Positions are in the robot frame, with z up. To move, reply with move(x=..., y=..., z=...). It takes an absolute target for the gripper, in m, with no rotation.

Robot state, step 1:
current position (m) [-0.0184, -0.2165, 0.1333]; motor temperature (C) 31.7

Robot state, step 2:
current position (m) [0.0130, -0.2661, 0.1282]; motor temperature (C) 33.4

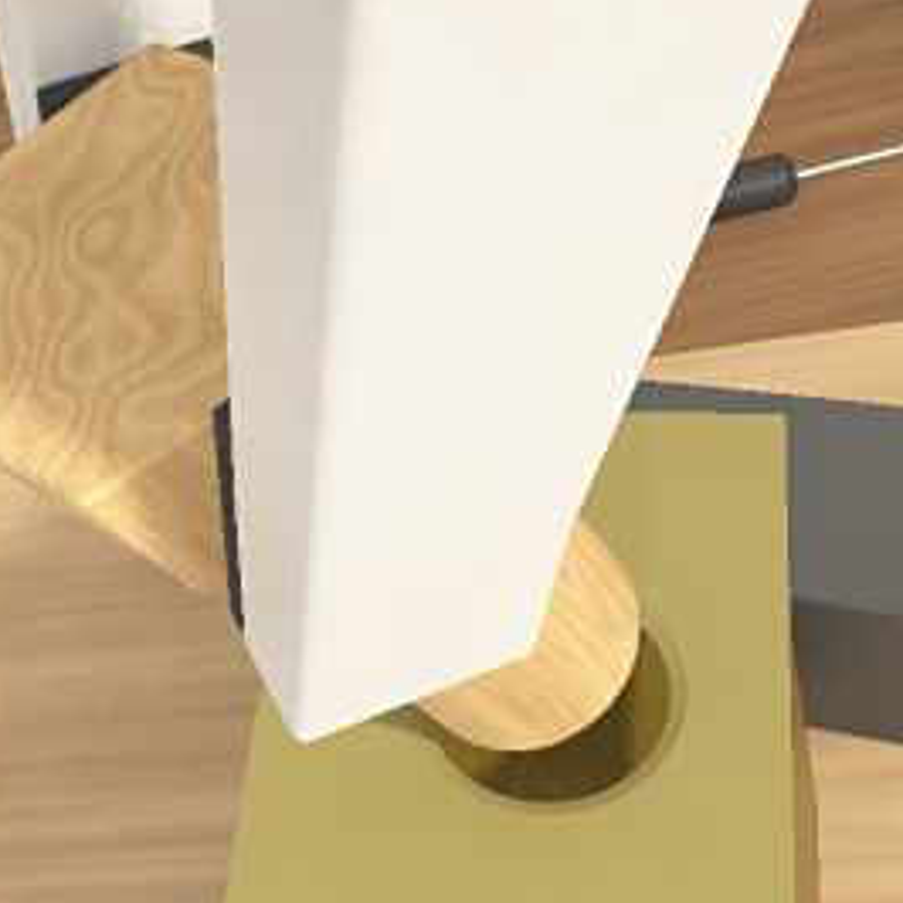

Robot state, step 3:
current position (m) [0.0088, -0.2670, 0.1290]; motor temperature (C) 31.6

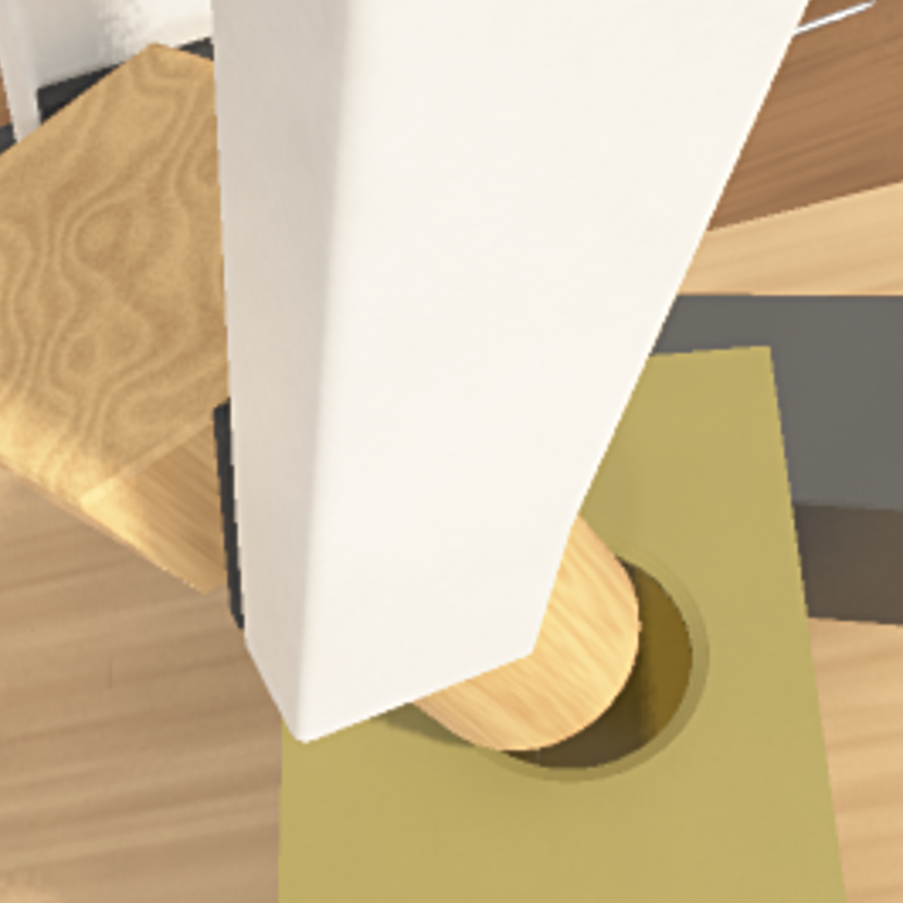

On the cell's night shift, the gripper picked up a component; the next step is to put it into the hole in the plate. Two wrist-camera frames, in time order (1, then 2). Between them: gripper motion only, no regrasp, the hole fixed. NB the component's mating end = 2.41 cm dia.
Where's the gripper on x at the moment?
0.0088

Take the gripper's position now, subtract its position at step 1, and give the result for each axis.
[0.0272, -0.0505, -0.0043]
